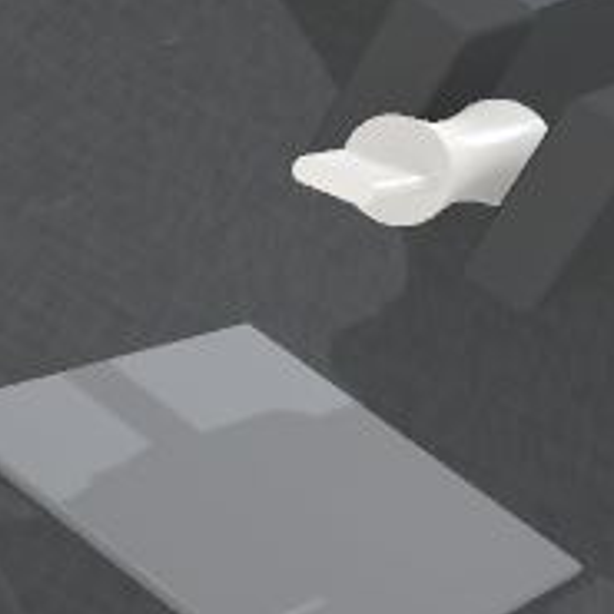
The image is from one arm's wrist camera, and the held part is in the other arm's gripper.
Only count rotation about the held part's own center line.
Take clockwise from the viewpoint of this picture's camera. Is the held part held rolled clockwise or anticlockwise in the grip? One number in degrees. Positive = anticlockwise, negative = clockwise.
14
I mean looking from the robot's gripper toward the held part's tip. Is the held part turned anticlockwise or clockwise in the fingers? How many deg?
14 degrees clockwise
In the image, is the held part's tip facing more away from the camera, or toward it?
Toward
